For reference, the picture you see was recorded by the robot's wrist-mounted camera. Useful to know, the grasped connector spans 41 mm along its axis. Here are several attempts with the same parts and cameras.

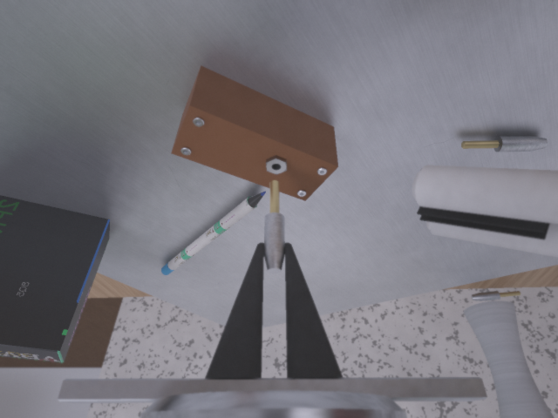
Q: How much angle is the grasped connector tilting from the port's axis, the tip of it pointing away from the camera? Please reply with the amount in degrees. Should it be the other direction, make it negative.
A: -4.6
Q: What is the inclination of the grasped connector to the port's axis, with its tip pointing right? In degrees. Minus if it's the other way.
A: -1.7
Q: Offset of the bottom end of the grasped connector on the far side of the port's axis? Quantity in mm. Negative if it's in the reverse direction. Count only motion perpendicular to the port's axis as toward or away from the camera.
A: -2.3
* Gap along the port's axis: 11.3 mm

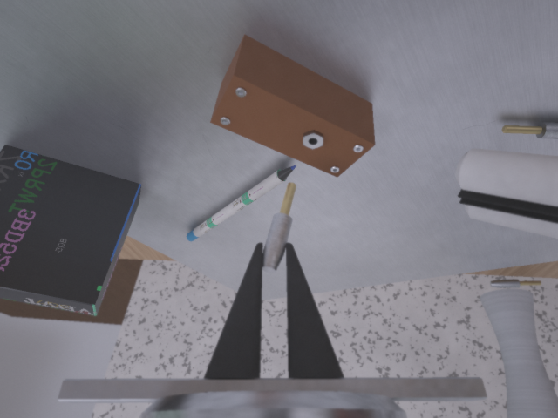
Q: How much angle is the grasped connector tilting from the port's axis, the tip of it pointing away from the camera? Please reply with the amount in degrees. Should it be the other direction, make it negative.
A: 0.6
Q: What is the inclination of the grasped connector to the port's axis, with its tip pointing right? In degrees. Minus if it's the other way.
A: 7.8
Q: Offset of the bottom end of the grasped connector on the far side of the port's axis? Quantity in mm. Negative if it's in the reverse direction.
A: 3.2
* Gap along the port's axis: 22.9 mm

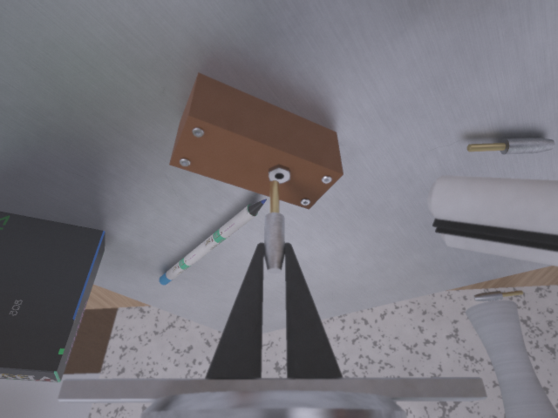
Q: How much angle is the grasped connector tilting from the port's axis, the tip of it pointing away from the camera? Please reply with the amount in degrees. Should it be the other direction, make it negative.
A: -4.5
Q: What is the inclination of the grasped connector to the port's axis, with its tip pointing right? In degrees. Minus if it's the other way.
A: 0.2
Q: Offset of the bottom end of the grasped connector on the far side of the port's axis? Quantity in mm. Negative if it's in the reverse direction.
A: -0.3
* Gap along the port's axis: 3.7 mm

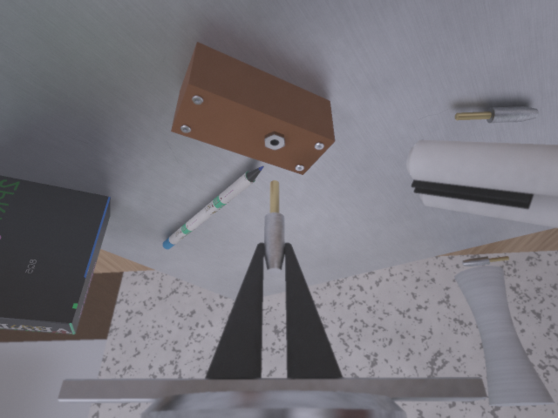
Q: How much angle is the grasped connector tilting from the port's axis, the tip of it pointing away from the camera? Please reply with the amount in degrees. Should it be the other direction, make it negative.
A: 0.0
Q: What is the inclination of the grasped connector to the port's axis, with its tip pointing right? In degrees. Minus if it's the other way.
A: 0.0
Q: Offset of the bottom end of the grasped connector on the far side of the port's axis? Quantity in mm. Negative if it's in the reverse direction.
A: 0.0
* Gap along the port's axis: 23.0 mm
